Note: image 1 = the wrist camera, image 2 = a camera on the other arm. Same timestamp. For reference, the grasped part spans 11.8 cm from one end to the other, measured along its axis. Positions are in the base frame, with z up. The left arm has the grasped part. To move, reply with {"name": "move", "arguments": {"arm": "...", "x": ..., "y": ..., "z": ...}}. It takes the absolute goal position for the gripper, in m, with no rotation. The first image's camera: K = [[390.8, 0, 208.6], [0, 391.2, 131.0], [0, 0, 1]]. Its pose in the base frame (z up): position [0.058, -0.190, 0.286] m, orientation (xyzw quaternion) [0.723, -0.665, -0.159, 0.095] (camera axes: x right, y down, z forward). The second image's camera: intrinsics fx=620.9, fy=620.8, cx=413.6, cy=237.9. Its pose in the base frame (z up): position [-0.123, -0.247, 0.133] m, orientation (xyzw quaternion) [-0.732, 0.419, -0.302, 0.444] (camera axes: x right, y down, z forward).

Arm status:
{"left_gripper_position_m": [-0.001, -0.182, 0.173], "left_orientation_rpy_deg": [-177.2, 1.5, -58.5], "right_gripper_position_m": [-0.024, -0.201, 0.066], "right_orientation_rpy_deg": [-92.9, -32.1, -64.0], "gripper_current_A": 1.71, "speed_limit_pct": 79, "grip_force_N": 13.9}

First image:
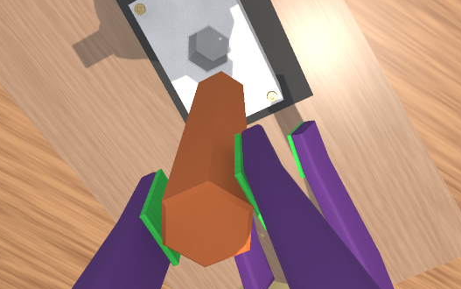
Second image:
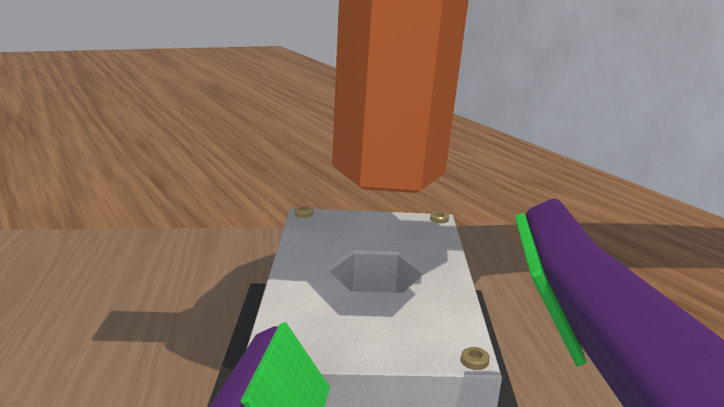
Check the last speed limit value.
79%
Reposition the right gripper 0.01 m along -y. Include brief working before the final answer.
Now at [-0.024, -0.201, 0.066]
Move by [0.000, -0.010, 0.000]
x: -0.024 + 0.000 = -0.024
y: -0.201 - 0.010 = -0.211
z: 0.066 + 0.000 = 0.066
Final answer: {"name": "move", "arguments": {"arm": "right", "x": -0.024, "y": -0.211, "z": 0.066}}
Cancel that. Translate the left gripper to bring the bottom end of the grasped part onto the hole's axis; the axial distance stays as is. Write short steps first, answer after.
Now at [-0.001, -0.182, 0.173]
Move by [0.018, 0.012, 0.000]
x: -0.001 + 0.018 = 0.017
y: -0.182 + 0.012 = -0.170
z: 0.173 + 0.000 = 0.173
Final answer: {"name": "move", "arguments": {"arm": "left", "x": 0.017, "y": -0.170, "z": 0.173}}
